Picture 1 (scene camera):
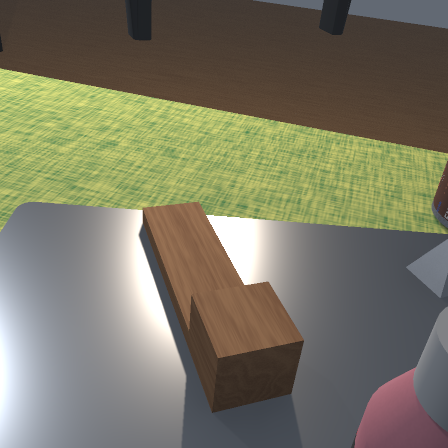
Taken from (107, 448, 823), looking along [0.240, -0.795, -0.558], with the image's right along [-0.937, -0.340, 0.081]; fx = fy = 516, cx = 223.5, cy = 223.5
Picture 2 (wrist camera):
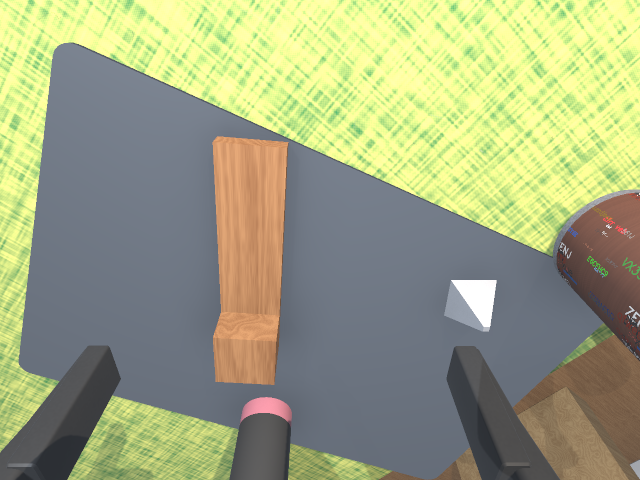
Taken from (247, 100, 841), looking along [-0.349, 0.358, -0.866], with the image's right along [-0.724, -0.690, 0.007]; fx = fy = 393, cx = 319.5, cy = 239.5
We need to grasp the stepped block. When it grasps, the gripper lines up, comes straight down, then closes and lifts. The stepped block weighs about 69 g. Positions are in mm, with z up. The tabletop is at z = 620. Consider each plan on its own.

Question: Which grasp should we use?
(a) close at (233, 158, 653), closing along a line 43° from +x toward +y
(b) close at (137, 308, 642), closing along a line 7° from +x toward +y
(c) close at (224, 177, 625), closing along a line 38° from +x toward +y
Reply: (c)

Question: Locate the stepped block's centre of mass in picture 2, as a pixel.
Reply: (250, 293)
